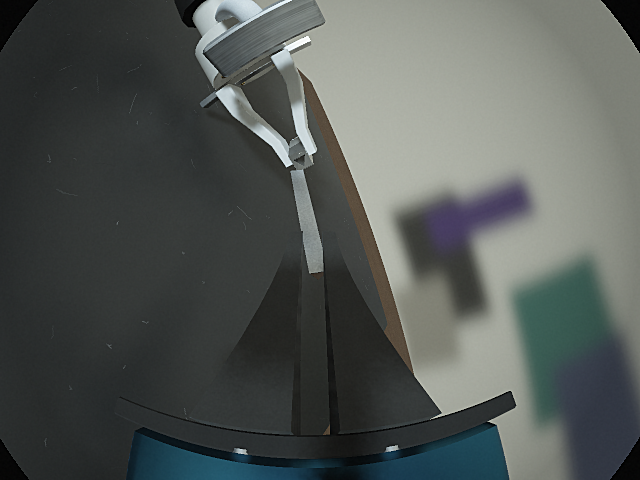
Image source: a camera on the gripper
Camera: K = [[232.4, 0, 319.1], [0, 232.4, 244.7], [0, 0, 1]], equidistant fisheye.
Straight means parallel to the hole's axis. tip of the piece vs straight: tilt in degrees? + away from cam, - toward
-11°

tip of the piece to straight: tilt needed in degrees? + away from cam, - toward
+11°

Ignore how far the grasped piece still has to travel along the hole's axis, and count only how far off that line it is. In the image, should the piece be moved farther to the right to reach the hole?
Yes

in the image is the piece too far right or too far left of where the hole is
too far left

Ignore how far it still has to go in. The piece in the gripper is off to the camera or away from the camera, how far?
Away from the camera, 1.5 mm.

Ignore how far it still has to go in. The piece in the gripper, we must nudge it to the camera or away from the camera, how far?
To the camera, 1.5 mm.

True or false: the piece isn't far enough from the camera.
False

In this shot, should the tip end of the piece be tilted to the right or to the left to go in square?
It should be tilted to the right.

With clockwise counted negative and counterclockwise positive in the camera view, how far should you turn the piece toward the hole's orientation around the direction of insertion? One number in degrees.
+28°

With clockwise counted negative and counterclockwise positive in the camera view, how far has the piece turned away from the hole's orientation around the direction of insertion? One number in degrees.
-28°

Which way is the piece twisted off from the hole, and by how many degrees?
Clockwise, 28°
